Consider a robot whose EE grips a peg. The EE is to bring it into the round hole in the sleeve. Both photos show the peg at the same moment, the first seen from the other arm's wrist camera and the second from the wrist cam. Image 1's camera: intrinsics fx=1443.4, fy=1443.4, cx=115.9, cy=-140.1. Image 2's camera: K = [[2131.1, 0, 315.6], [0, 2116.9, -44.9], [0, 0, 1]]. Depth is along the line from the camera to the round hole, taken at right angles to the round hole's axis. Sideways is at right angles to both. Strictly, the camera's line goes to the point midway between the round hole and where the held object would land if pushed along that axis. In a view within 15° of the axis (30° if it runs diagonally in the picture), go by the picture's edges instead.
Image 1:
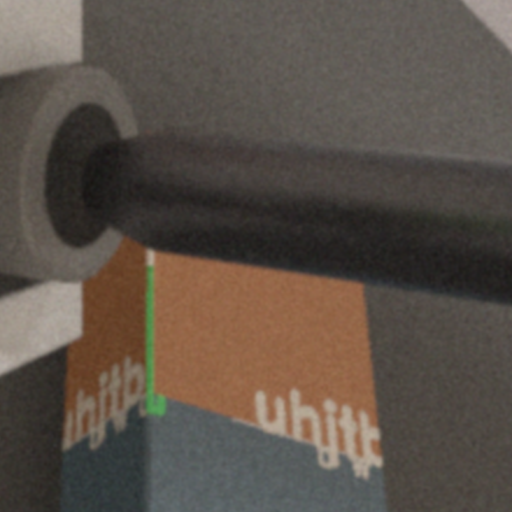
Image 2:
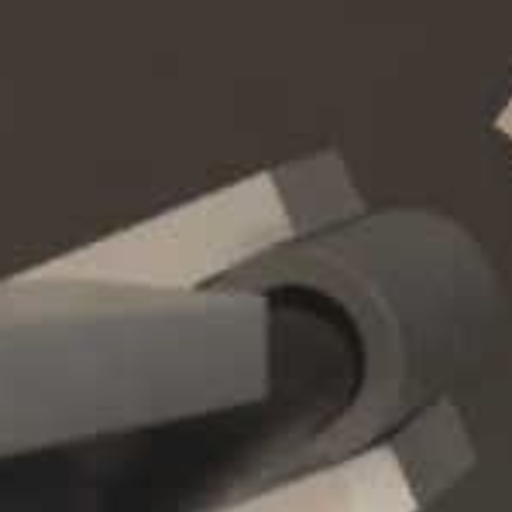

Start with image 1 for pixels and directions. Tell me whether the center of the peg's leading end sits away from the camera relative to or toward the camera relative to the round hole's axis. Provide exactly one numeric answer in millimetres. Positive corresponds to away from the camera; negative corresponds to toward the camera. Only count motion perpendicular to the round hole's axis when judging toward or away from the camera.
+2

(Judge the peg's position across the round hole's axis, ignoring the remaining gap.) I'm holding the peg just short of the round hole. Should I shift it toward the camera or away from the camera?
I should shift it toward the camera.
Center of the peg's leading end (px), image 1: (102, 181)
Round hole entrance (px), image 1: (85, 174)
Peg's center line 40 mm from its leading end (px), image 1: (472, 227)
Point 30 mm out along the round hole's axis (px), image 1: (353, 206)
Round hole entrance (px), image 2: (293, 359)
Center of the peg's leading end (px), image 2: (313, 361)
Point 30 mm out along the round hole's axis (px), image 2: (193, 410)
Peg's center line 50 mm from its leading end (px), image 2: (129, 462)
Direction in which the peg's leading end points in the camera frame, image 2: [0.28, 0.03, 0.96]
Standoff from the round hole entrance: 1 mm
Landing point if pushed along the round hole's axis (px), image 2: (315, 360)
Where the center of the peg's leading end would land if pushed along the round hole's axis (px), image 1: (96, 180)
